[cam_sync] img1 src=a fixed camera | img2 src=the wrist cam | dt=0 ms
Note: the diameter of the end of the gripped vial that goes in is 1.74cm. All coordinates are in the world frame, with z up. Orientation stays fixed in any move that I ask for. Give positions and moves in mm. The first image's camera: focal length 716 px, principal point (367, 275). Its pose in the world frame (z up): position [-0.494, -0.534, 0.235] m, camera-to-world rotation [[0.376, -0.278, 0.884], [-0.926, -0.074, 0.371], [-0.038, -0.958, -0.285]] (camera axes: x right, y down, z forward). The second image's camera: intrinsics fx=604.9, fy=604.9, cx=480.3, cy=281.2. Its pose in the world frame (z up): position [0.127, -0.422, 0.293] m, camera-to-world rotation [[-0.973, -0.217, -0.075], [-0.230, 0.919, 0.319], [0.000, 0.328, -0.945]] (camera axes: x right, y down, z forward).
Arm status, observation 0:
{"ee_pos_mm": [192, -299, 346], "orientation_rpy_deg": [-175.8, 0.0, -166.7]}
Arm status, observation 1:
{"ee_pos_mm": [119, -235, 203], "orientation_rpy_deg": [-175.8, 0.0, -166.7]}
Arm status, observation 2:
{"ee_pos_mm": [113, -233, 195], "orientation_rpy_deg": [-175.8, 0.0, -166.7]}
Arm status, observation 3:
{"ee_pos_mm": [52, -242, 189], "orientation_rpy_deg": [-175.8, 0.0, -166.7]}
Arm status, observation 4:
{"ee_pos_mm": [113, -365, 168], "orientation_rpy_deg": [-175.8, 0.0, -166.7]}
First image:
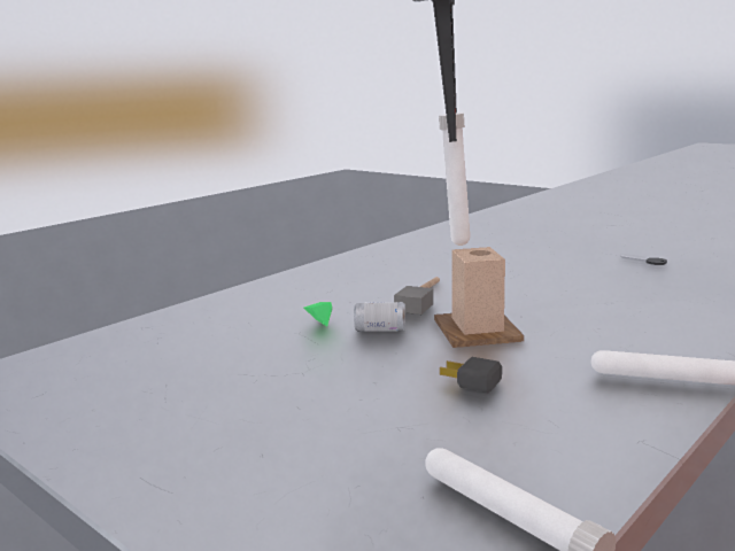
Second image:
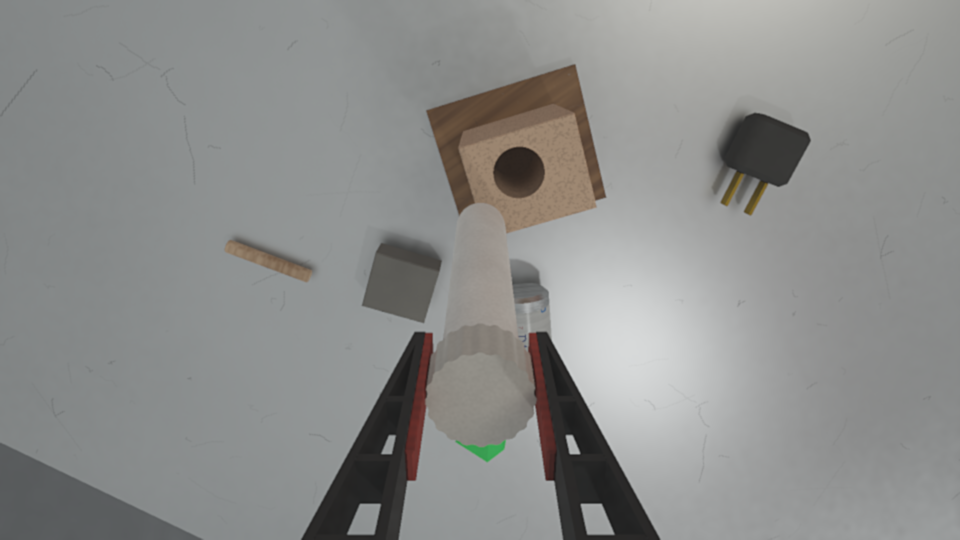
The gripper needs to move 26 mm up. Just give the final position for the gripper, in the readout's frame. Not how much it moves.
[113, -365, 194]

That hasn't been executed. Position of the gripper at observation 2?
[113, -233, 195]
